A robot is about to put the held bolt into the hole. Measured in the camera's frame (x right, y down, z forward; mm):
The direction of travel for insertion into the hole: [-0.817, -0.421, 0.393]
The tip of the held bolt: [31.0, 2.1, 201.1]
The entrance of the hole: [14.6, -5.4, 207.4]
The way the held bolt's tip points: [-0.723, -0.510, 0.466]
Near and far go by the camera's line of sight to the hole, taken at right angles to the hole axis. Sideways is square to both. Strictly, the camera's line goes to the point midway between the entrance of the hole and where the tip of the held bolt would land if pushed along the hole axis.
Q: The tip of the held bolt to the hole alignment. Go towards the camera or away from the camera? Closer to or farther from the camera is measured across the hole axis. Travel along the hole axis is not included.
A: Towards

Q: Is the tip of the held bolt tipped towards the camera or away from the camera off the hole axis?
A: Away

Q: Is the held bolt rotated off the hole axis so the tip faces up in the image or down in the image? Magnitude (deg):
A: 6.7° up

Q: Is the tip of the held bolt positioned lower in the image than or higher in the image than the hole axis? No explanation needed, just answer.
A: Higher
